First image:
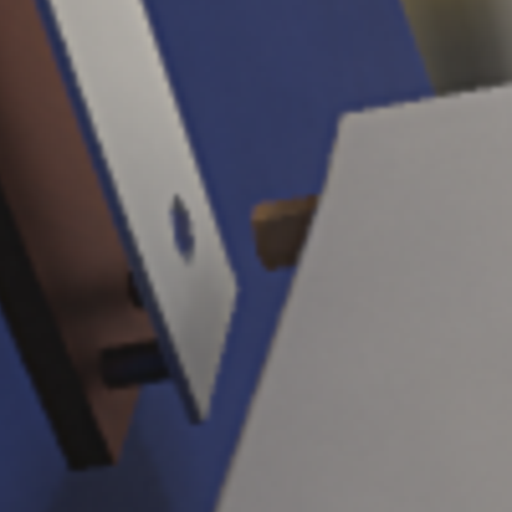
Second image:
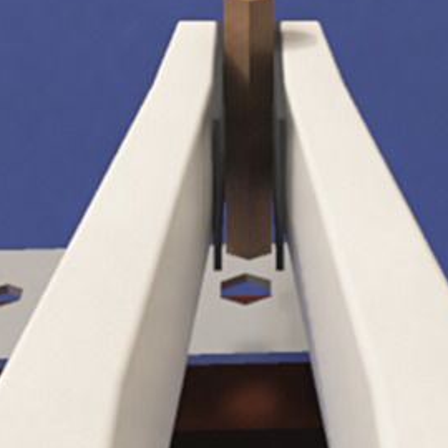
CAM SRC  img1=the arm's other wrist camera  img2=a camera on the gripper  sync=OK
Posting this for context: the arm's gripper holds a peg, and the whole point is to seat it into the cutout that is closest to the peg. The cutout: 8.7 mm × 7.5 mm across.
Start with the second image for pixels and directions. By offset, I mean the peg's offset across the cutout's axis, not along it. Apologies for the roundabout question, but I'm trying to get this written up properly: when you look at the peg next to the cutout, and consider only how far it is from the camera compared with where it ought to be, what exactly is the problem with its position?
It's too close to the camera
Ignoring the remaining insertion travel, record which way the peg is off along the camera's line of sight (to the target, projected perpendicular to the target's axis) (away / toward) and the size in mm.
Toward, 4.0 mm
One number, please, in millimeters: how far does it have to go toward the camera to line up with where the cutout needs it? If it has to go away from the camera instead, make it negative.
-4.0 mm
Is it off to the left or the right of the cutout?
right
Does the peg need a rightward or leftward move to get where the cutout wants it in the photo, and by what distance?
Leftward, 0.7 mm
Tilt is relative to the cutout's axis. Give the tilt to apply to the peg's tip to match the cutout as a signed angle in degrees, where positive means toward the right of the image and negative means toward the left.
+2°
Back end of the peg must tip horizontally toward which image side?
Left
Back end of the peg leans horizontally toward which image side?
Right
